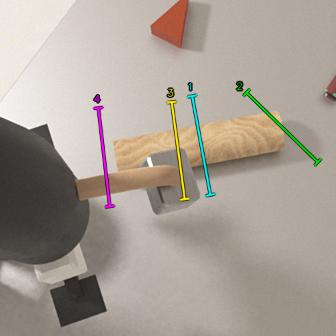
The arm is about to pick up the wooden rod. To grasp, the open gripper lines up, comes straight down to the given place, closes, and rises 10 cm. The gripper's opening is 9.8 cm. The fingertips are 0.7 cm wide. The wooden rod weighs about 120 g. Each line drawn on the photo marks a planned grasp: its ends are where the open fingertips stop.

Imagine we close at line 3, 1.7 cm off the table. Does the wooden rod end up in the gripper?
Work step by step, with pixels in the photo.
Open fingertips: (171, 102) and (184, 199)
Way in: clear.
The fingers overlap it by 2.2 cm from their tips.
Width at the pads: 3.8 cm
Once gripped, the pads press on it head-on.
Weight: about 120 g
Center of mass: (198, 145), 2.1 cm horizontally from the middle of where it's gripped
The pads can hold that.
Answer: Yes
